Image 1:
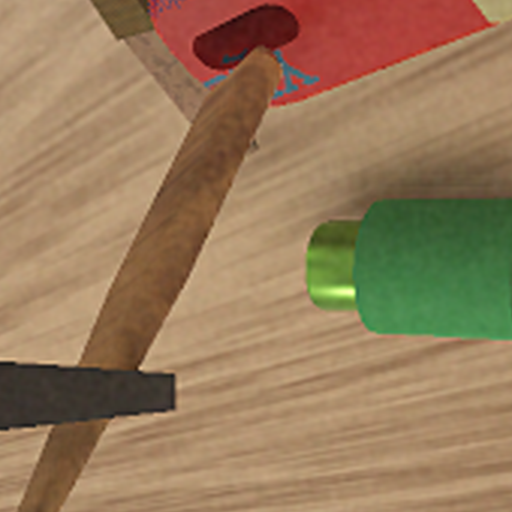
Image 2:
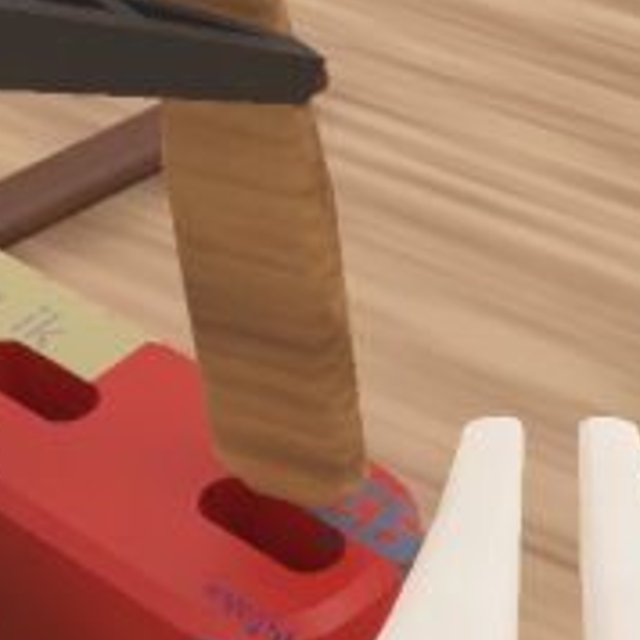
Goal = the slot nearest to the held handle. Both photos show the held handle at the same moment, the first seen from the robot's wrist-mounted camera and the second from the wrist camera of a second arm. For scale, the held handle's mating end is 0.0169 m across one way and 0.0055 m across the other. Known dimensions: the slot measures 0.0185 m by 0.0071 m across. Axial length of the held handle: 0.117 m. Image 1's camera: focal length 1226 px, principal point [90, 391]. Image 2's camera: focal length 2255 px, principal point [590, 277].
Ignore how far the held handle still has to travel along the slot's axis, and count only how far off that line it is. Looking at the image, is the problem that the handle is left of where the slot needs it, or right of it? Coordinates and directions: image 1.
It's right of it.
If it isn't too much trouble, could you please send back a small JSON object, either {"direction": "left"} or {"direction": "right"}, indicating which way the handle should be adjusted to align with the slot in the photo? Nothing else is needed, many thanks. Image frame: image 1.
{"direction": "left"}
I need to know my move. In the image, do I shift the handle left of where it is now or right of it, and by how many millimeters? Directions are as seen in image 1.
Left of it, 3 mm
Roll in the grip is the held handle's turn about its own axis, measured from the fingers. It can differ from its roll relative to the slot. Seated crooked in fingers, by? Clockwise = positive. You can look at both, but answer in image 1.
-27°
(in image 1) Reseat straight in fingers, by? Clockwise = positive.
+27°
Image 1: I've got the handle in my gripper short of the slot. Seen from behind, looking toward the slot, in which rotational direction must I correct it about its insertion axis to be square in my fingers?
Clockwise
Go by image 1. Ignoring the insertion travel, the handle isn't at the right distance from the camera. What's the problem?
It's too far from the camera.
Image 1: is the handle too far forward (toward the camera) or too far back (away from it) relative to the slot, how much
too far back, 2 mm
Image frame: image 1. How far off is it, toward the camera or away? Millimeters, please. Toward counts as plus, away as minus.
-2 mm
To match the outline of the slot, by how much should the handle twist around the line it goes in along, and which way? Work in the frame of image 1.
Clockwise, 16°.
